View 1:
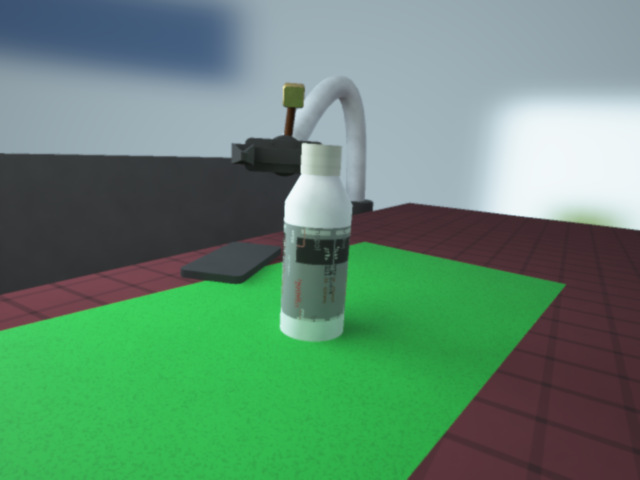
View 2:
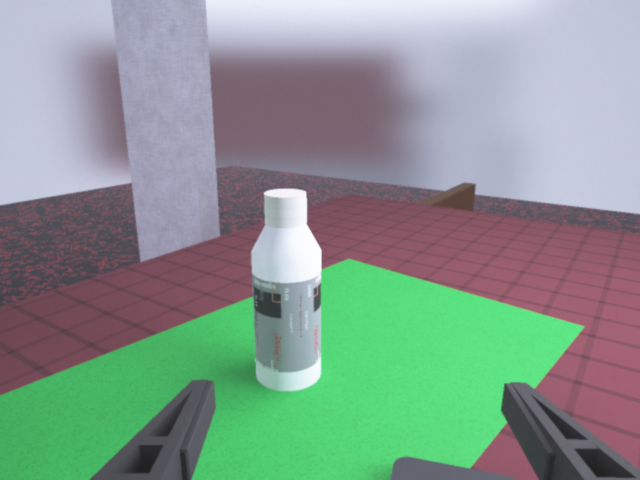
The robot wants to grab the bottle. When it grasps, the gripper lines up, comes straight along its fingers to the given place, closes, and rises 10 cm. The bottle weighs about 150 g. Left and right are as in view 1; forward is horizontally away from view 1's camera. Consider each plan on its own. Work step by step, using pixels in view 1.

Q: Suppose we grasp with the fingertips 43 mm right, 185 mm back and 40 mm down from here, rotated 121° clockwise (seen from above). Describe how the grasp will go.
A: Open fingertips: (284, 228) and (336, 215)
Their height above the table: 80 mm
Way in: clear.
The fingers overlap it by 33 mm from their tips.
Width at the pads: 48 mm
Once gripped, the pads press on it about 5° from head-on.
Weight: about 150 g
Center of mass: (316, 253)
The pads can hold that.
Answer: It's held firmly, and lifts cleanly.

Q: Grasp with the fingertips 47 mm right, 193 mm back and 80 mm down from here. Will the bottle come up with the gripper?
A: Open fingertips: (263, 272) and (368, 277)
Their height above the table: 41 mm
Way in: clear.
The fingers overlap it by 20 mm from their tips.
Width at the pads: 46 mm
Once gripped, the pads press on it about 15° from head-on.
Weight: about 150 g
Center of mass: (316, 253)
The pads can hold that.
Answer: Yes.
